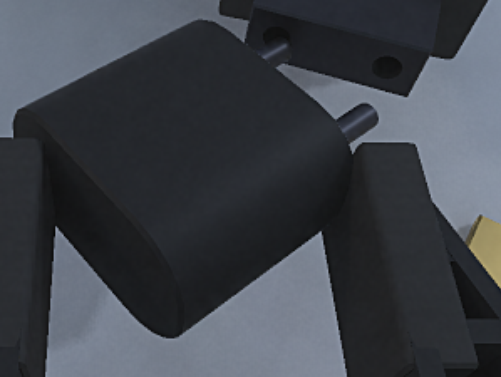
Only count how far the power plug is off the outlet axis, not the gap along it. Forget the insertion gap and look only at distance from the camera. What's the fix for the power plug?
Move it toward the camera.
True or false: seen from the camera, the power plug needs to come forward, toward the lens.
True
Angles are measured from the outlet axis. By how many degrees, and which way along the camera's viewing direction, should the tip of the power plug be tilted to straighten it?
3.7° toward the camera
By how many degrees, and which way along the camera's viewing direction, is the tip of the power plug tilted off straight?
3.7° away from the camera
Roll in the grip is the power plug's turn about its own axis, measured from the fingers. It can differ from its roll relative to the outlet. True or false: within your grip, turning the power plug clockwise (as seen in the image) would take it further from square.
True
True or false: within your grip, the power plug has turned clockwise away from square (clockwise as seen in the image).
True
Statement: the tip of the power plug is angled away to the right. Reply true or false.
true
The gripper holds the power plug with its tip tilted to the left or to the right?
The tip is tilted to the right.
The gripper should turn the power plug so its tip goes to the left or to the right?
So the tip goes to the left.
